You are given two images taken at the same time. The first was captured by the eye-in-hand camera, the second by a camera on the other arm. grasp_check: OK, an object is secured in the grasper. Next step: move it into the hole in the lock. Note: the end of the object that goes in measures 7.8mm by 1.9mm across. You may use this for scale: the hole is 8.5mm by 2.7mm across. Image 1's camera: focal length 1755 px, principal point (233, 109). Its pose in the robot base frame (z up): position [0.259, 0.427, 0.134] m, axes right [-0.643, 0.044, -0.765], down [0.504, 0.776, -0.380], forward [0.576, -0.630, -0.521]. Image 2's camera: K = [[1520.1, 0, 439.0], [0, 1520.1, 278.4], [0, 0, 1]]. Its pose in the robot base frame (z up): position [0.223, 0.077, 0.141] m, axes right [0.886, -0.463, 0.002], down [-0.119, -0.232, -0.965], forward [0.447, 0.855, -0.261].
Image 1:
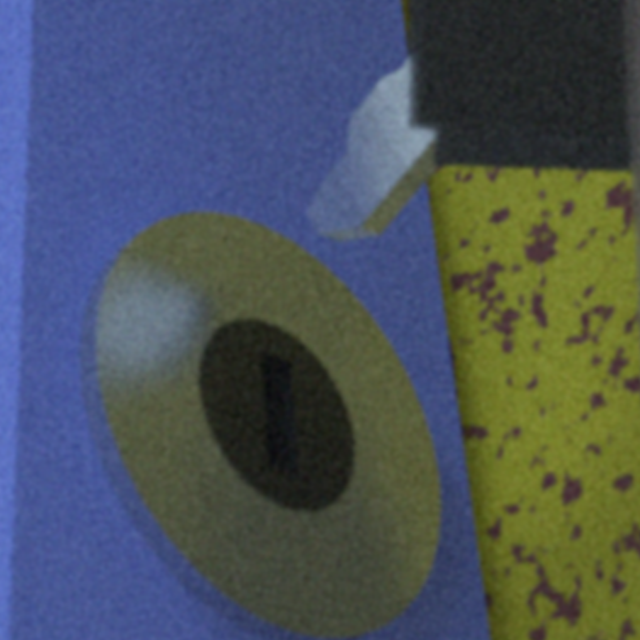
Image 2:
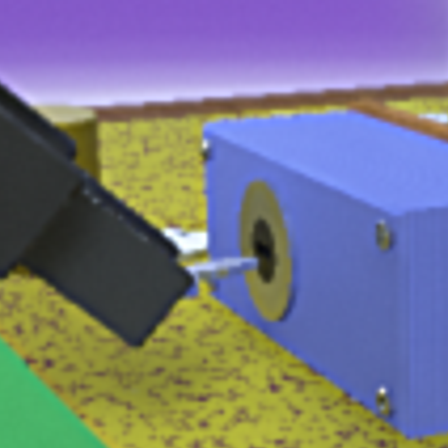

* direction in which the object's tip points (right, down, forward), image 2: [0.68, -0.17, 0.71]
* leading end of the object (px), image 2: (253, 262)
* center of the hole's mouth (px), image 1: (278, 412)
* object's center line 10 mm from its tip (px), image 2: (215, 270)
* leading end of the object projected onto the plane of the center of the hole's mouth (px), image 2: (283, 258)
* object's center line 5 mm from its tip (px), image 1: (367, 172)
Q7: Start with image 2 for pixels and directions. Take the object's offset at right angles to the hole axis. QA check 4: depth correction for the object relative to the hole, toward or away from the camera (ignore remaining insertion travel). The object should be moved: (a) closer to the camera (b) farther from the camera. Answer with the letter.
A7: b
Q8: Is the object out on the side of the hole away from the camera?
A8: No
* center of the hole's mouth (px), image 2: (263, 250)
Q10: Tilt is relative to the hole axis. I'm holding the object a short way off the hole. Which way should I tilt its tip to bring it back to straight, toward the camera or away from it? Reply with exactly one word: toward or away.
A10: toward
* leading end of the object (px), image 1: (322, 226)
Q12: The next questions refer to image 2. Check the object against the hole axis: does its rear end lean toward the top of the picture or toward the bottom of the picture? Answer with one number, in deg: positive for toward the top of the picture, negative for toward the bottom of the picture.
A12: -3.8
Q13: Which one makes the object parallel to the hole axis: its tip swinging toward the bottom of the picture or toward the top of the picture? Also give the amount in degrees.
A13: 3.8° down
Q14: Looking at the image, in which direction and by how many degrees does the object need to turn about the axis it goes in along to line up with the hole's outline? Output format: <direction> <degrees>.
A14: clockwise 3.5
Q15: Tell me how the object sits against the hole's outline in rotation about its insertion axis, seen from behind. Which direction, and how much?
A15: Counterclockwise, 3.5 degrees
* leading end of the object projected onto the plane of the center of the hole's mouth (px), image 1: (261, 269)
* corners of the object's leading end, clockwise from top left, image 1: (306, 211), (327, 219), (338, 241), (318, 233)
